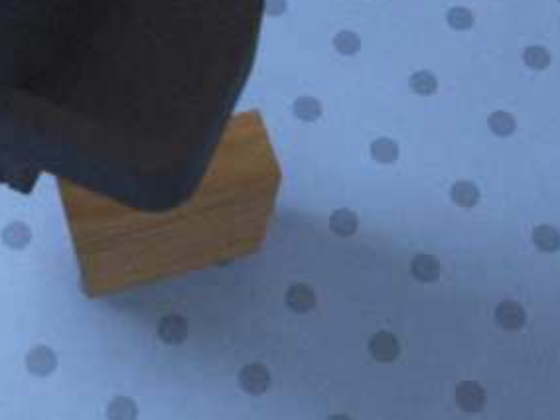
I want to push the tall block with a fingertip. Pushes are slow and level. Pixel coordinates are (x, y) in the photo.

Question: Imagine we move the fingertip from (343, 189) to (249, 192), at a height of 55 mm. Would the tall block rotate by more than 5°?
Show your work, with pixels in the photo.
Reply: In the photo, it goes mostly left.
The center of mass is at (166, 211). Projected to the push's height, it's at (166, 194).
The push's line passes through the center of mass.
Pushing left, through the center of mass, slides it with almost no turn.
Answer: No
